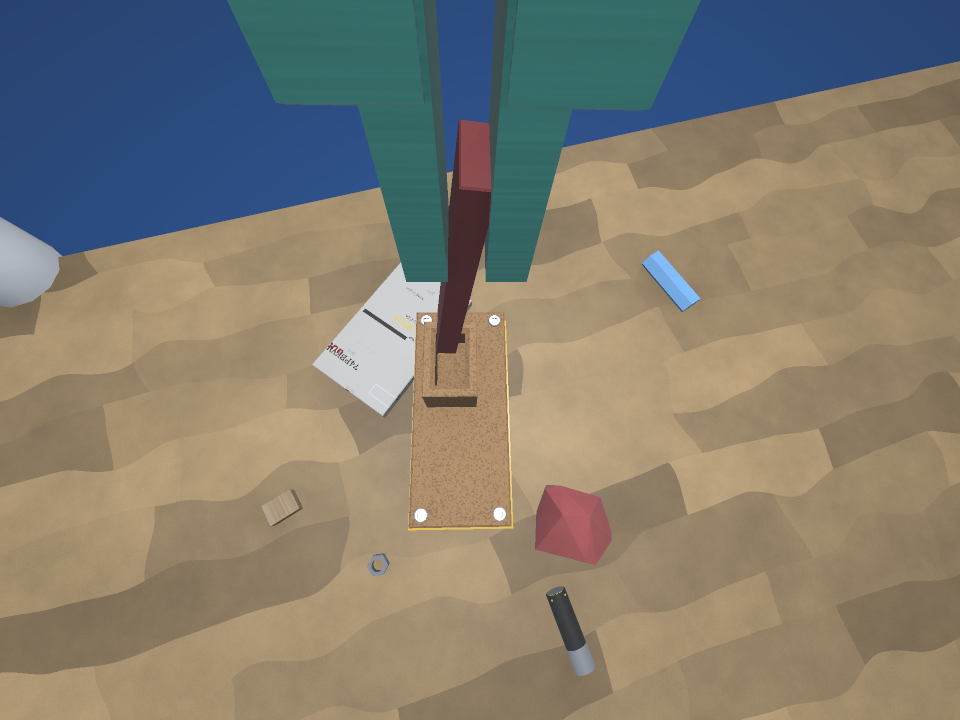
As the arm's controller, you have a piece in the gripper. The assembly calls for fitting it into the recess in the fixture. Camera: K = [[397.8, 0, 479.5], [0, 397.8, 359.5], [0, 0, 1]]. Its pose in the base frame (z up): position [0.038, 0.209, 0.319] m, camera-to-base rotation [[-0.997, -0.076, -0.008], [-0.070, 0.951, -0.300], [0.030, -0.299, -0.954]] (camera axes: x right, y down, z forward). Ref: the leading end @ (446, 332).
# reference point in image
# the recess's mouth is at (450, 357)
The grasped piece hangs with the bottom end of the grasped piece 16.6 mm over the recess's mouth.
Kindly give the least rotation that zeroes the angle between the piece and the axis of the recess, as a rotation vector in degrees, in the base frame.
[-4, 7, 0]
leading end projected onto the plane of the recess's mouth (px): (448, 345)
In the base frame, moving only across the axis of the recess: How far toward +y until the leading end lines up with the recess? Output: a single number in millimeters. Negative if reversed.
5.5
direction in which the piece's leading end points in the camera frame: [-0.15, 0.36, 0.92]
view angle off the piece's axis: 25°
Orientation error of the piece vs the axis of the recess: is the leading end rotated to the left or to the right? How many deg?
7° left
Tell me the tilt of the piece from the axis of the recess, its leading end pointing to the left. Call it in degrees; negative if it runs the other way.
7
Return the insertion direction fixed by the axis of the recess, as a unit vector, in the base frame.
[0.00, 0.00, -1.00]
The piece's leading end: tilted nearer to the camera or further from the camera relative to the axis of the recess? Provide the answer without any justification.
nearer
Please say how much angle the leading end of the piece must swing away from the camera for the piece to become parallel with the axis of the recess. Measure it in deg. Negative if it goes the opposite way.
3
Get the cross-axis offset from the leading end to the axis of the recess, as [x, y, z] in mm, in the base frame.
[-1.3, 5.5, 0.0]
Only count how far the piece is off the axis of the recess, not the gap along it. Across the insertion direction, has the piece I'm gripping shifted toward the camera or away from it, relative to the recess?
It has shifted away from the camera.
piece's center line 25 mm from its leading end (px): (451, 302)
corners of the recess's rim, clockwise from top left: (435, 331), (465, 331), (465, 384), (434, 384)
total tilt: 8°
